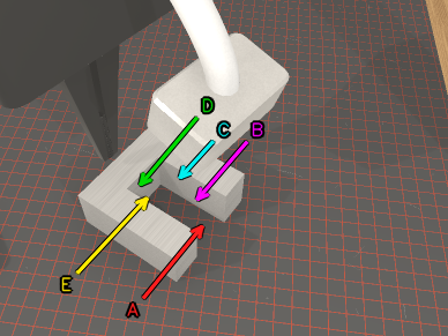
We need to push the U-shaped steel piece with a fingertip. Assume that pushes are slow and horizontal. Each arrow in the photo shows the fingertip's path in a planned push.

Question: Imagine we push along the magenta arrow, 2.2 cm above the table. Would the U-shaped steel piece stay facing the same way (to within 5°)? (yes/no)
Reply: no
